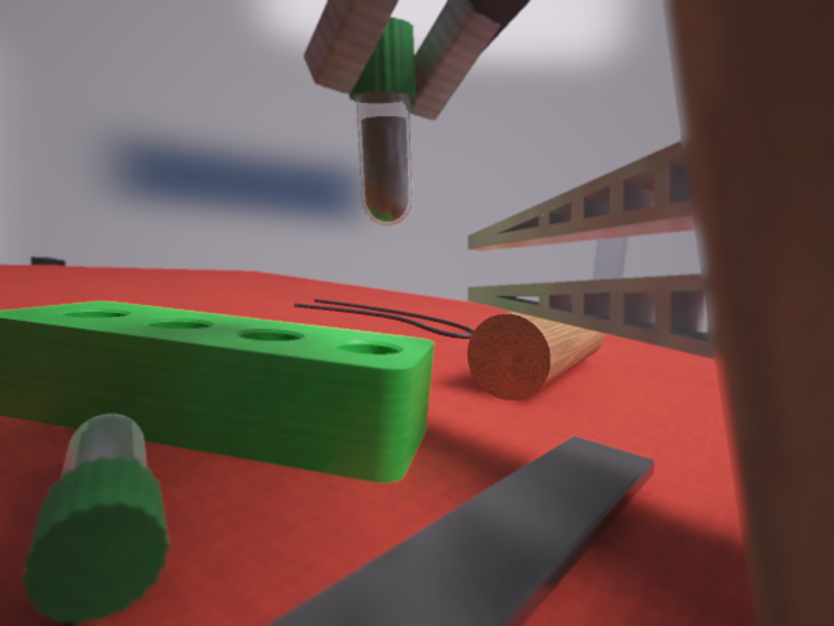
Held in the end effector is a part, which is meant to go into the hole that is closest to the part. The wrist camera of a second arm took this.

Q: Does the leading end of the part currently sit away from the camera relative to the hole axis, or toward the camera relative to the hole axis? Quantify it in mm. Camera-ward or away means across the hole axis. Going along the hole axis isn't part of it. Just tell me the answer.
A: Toward, 1 mm

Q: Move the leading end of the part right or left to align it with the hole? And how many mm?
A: Left, 2 mm

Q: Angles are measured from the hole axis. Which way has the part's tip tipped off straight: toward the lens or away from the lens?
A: Away from the lens, by 6°.

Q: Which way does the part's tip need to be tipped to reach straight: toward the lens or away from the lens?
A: Toward the lens, by 6°.

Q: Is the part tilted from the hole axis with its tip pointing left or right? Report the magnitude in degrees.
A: Right, 7 deg

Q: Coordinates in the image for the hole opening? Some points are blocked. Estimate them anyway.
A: [368, 346]

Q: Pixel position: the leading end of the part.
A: [388, 225]

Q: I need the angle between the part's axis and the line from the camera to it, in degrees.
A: 87 deg

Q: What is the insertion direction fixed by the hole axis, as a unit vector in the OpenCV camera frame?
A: [-0.08, 0.99, 0.10]

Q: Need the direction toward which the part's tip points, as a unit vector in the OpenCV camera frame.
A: [0.04, 0.98, 0.21]

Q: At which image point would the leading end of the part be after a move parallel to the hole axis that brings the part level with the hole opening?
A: [378, 347]
